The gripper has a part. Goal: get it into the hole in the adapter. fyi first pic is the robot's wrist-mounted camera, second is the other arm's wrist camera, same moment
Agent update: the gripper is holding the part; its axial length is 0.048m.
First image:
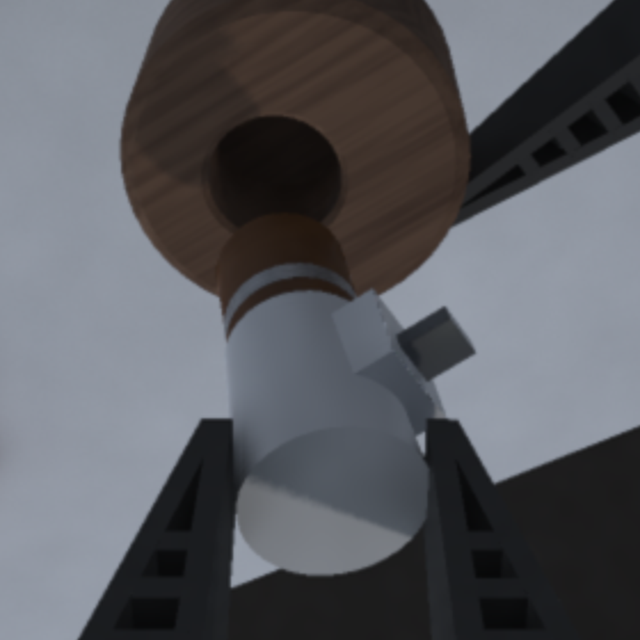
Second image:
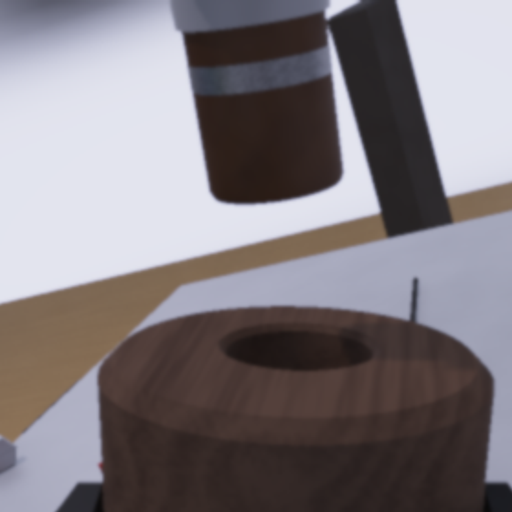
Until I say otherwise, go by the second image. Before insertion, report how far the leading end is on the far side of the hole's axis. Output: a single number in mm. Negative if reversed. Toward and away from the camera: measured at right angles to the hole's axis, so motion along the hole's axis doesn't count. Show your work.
The second image: leading end at [277, 187], hole at [299, 345]
The first image: leading end at [279, 266], hole at [274, 181]
Let g be the gap along the axis, d the offset away from the second image's camera, and s the offset to the right in the second image
s ≈ -3.3 mm
In the second image it looks 20.1 mm out along the axis: 0.96 g + 0.29 d = 20.1
In the first image it looks 1.7 mm across the axis (right is positive): -0.72 d - 0.69 s = 1.7
Solving: g = 20.7 mm, d = 0.8 mm
So: 0.8

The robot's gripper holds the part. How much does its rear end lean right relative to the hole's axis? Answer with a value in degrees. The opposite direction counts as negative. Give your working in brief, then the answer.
Leading end at [277, 187]
20 mm back along its center line: [253, 22]
If it were straight, that would be at [280, 20]
The difference has a component of 26.3 px left
At about 8.28 px/mm, that's 26.3 / 8.28 = 3.2 mm
Its rear end leans asin(3.2 / 20) = 9° that way, so its leading end points right
So: -9

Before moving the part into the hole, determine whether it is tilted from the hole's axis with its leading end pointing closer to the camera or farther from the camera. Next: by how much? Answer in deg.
4 deg farther
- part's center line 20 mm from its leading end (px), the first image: [299, 352]
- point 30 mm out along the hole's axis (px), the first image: [266, 278]
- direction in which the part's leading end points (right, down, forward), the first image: [-0.15, -0.58, 0.80]
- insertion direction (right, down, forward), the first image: [0.01, -0.52, 0.85]
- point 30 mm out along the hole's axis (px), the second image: [305, 114]
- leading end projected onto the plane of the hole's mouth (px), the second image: [274, 342]
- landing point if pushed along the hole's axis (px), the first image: [284, 200]
